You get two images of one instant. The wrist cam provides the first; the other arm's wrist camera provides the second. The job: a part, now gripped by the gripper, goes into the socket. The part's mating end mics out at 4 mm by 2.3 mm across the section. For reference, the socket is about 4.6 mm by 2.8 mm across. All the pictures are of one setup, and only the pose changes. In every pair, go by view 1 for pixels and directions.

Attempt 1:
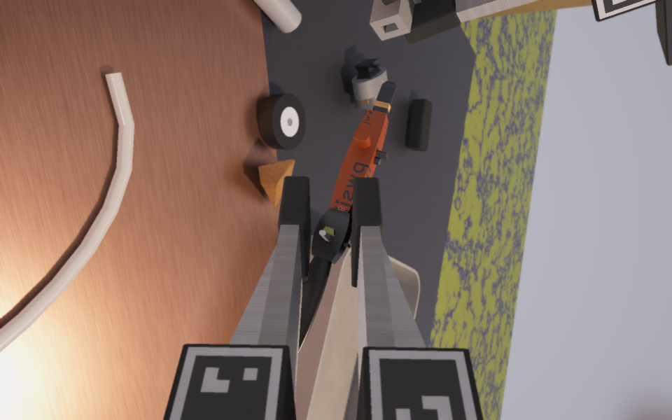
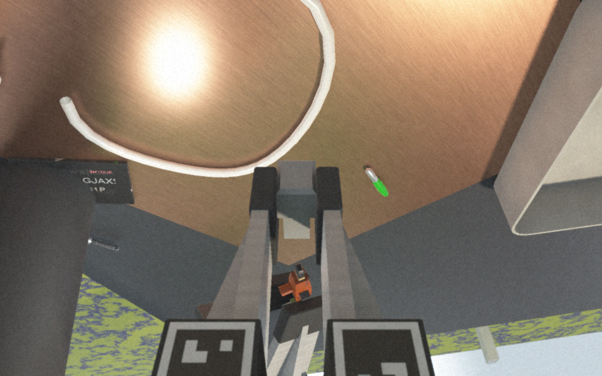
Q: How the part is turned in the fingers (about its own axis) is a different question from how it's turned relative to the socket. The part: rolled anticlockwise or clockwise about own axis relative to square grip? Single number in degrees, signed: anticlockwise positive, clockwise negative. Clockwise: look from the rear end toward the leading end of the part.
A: 12.8
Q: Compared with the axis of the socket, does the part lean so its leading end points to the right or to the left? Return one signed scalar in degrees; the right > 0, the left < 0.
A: 10.7
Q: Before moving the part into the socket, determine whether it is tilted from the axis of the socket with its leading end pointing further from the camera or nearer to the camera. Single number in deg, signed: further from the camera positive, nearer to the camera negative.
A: -7.9
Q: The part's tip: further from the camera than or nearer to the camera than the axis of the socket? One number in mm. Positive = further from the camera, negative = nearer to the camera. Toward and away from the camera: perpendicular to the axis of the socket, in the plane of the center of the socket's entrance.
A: -1.2

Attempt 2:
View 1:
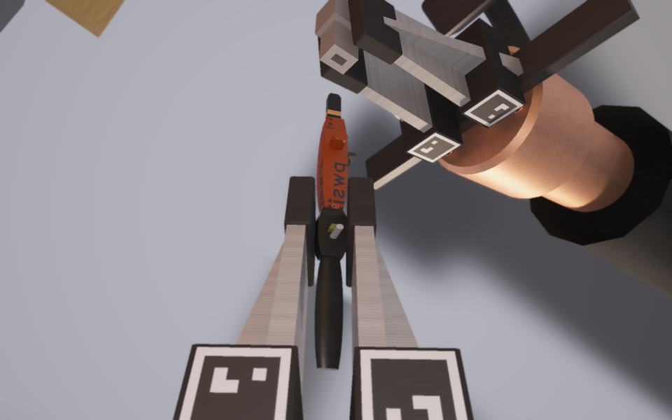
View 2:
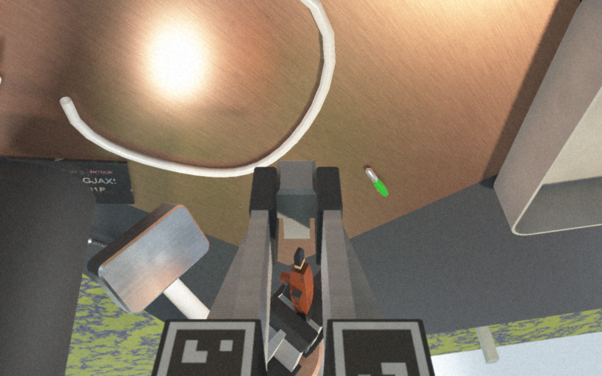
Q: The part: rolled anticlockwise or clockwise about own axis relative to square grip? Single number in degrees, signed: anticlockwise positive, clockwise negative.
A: -15.8
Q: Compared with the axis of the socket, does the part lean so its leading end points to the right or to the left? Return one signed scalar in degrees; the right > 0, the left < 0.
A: -1.0
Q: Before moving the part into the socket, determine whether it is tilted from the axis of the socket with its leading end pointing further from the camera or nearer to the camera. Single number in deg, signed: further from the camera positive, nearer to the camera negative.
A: -4.0
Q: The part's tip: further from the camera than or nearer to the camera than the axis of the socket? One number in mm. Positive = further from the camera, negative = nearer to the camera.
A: -0.3
